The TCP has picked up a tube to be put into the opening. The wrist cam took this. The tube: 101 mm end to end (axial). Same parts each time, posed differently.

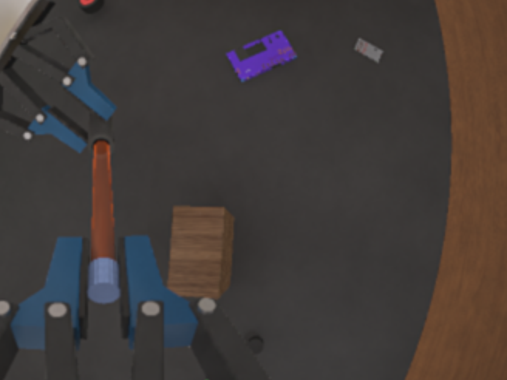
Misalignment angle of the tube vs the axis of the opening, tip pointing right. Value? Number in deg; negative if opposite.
0
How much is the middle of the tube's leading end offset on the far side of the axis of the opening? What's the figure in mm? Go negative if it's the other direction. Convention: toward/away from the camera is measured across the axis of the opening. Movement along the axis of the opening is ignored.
-4.8
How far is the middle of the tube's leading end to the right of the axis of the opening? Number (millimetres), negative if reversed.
+0.3
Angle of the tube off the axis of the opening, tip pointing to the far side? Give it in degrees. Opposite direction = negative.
0
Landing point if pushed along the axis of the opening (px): [101, 138]
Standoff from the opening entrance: 11.0 mm

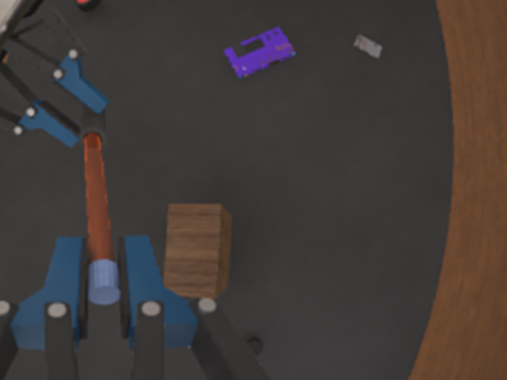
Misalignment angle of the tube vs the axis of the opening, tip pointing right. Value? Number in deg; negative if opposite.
-3
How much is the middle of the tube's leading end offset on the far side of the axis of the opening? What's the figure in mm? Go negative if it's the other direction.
-4.2
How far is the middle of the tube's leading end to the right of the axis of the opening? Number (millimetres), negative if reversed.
-0.3
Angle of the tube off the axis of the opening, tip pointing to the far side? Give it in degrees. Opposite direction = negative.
-4
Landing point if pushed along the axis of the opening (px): [92, 133]
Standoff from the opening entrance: 7.7 mm

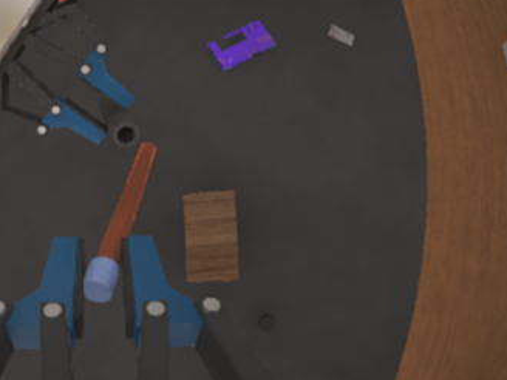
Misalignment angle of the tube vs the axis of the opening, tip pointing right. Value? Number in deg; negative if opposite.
+25
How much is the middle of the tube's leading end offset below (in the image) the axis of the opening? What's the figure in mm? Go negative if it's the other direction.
+2.8
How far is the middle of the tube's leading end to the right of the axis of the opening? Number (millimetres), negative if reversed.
+9.3
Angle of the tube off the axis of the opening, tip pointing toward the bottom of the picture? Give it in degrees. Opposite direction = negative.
-1
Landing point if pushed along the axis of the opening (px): [141, 138]
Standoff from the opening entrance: 12.9 mm

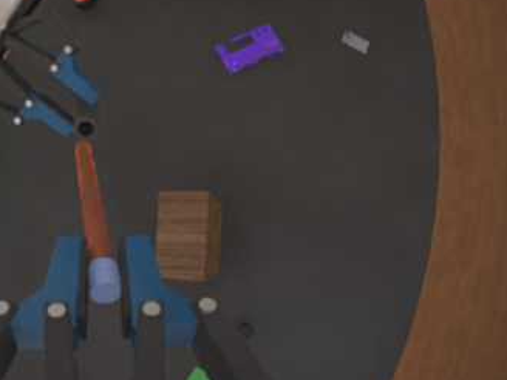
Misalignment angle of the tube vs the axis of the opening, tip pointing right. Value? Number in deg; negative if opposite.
-6
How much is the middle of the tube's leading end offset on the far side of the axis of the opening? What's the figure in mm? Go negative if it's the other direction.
+0.1
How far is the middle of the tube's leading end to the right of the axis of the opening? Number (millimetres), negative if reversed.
-0.6
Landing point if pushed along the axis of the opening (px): [84, 128]
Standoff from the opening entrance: 26.1 mm

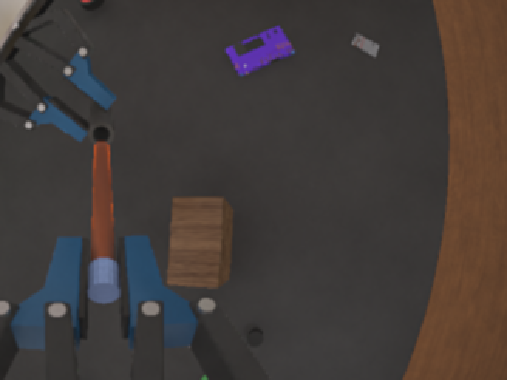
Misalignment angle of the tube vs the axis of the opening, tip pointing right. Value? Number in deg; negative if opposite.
0
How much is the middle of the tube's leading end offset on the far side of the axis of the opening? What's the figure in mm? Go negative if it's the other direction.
0.0
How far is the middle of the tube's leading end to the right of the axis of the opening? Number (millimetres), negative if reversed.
0.0
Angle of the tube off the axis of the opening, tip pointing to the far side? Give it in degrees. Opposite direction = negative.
0
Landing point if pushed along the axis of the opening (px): [101, 134]
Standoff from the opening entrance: 17.3 mm

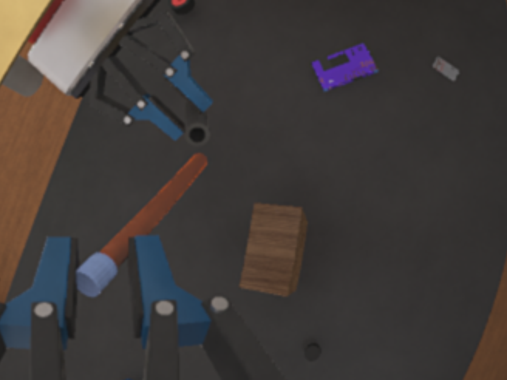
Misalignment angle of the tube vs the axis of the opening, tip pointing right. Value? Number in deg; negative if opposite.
+21
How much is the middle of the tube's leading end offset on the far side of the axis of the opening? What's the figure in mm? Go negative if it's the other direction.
-1.2
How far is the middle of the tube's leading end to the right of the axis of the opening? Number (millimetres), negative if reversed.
+0.7
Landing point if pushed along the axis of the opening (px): [198, 133]
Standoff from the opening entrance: 36.5 mm

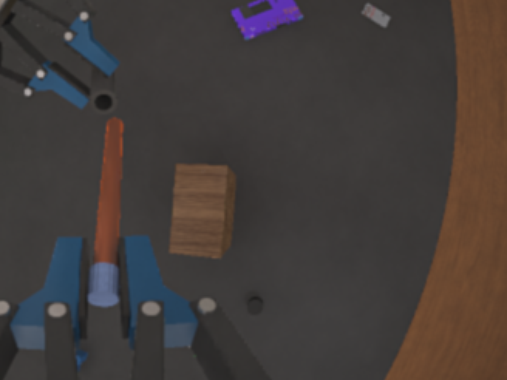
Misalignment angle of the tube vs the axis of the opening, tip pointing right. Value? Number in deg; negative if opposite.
+4
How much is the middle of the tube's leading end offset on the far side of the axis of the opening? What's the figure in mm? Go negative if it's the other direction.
+3.7
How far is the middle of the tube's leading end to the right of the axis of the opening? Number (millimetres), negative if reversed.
+5.4
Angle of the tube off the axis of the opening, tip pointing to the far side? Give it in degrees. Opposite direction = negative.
-2
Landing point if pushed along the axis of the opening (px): [113, 107]
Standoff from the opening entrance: 18.9 mm
